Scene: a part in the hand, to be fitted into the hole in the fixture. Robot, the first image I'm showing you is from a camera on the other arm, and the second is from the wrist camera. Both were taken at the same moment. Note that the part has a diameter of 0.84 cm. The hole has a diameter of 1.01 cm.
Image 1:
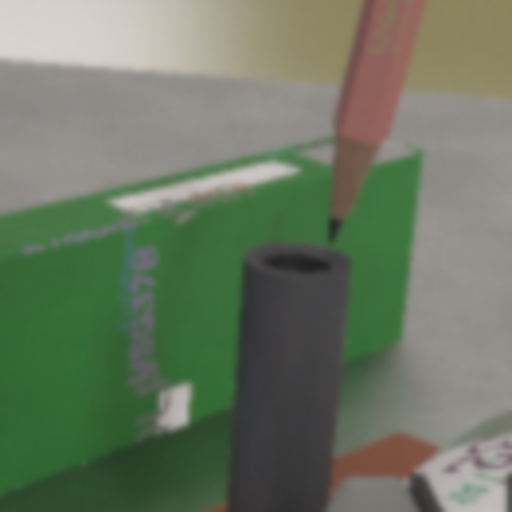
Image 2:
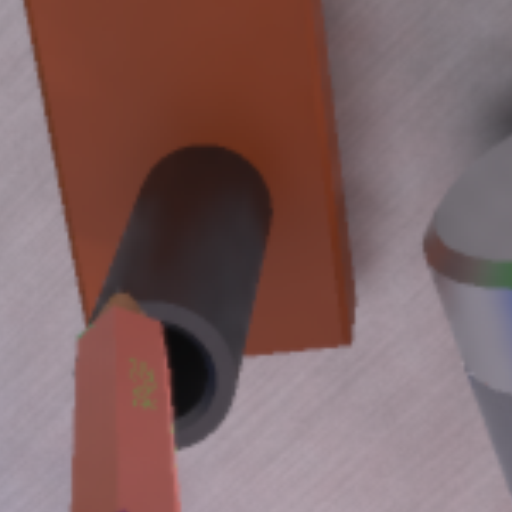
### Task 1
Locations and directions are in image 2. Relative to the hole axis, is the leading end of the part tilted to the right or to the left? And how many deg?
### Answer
6.6° left
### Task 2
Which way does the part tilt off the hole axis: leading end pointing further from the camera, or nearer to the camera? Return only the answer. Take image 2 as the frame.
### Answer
Further
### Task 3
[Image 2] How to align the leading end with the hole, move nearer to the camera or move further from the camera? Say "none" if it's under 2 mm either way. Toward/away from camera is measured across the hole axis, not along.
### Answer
Further
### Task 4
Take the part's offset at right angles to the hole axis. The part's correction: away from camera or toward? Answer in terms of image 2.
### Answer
Away from the camera.
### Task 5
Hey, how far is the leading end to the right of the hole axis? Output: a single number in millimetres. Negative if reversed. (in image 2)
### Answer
-5.6
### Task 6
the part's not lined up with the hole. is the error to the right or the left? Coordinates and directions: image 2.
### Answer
to the left
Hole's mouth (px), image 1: x=297, y=259
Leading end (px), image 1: x=330, y=242
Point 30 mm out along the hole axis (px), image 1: x=314, y=49
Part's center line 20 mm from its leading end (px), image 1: x=364, y=114
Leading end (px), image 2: x=121, y=292
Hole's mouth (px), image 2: x=154, y=378
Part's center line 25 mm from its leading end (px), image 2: x=123, y=382
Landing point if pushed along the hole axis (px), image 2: x=121, y=291
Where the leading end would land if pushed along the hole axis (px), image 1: x=330, y=244
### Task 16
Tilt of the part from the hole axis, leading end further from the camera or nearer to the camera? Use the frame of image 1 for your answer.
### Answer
Further
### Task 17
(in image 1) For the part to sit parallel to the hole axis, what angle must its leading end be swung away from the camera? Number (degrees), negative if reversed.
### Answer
-3.3
